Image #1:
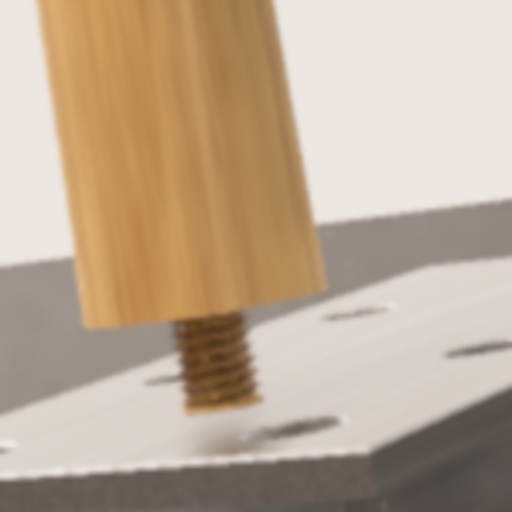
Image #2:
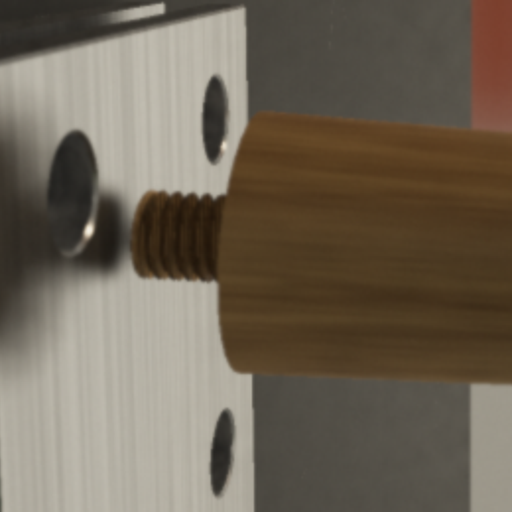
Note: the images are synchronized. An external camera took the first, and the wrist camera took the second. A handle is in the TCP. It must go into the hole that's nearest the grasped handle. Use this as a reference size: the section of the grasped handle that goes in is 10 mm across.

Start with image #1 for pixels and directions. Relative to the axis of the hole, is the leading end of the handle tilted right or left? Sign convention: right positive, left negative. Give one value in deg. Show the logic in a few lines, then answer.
Leading end at [223, 408]
30 mm back along its center line: [180, 150]
If it were straight, that would be at [175, 151]
The difference has a component of 4.5 px right
At about 8.79 px/mm, that's 4.5 / 8.79 = 0.5 mm
Its rear end leans asin(0.5 / 30) = 1° that way, so its leading end points left
So: -1
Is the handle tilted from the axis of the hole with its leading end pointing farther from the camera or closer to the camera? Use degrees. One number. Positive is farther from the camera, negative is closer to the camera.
-2
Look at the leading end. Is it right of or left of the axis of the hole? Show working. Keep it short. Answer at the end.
Leading end at [223, 408], hole at [294, 428]
Gap along the axis ≈ 1.7 mm
Pushed straight in, it lands at [226, 422]
Its miss has a component of 65.6 px left
Scale that way ≈ 8.81 px/mm
Offset = 65.6 / 8.81 = 7.4 mm
So: left
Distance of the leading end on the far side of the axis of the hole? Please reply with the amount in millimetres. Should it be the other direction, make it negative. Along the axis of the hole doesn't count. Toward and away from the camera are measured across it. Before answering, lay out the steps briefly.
Image #1: leading end at [223, 408], hole at [294, 428]
Image #2: leading end at [144, 233], hole at [74, 192]
Let g be the gap along the axis, d the offset away from image #1's camera, and s the offset to the right in image #1
s ≈ -7.4 mm
In image #1 it looks 3.8 mm out along the axis: 0.99 g + 0.15 d = 3.8
In image #2 it looks 4.2 mm across the axis (down is positive): 0.69 d + 0.73 s = 4.2
Solving: g = 1.7 mm, d = 13.9 mm
So: 13.9
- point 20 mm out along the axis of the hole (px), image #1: [261, 251]
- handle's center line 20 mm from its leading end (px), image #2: [329, 245]
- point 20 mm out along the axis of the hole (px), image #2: [280, 197]
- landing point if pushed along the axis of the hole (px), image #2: [129, 233]
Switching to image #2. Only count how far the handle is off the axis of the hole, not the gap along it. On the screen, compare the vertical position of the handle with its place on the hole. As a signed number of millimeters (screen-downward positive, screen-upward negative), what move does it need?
-4.0 mm
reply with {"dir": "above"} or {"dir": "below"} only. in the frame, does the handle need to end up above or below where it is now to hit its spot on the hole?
{"dir": "above"}
